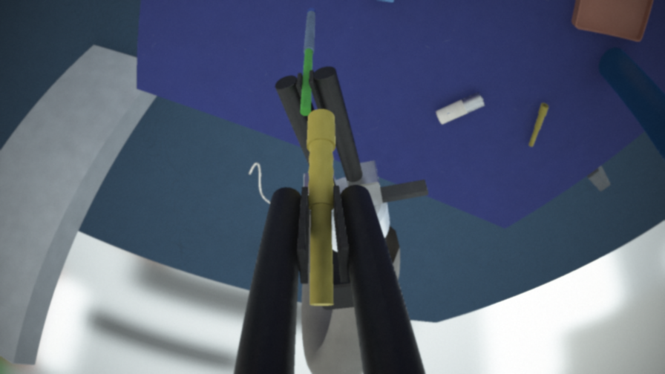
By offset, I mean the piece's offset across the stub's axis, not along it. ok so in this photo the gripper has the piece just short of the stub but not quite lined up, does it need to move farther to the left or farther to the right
farther to the left

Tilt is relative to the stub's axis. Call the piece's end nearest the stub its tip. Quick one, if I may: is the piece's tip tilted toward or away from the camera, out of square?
Toward

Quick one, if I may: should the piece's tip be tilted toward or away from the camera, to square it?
Away

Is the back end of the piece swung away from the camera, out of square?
Yes
